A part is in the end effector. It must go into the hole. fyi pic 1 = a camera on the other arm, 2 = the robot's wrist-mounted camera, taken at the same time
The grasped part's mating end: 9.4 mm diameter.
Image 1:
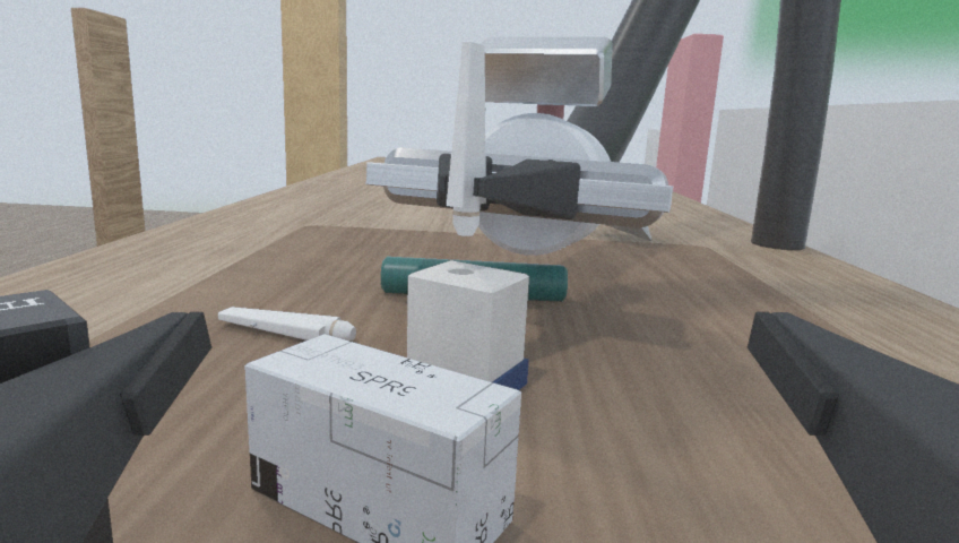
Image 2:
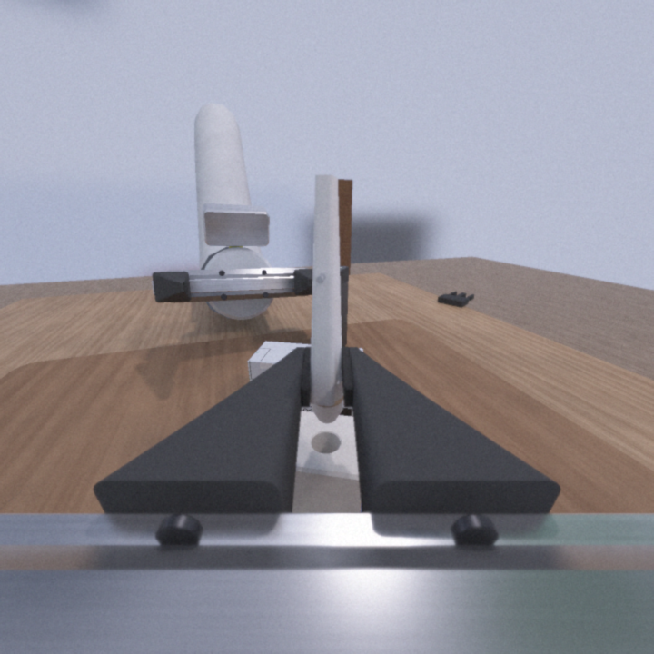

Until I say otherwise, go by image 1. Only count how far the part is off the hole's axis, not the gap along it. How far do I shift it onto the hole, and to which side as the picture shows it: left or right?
0.9 mm to the left

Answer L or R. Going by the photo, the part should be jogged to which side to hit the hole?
L

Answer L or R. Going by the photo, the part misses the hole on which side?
R

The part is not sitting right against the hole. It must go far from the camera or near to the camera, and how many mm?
Near to the camera, by 3.6 mm.

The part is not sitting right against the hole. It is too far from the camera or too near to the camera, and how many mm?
Too far from the camera, by 3.6 mm.

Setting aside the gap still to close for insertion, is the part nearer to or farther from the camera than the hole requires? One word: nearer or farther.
farther
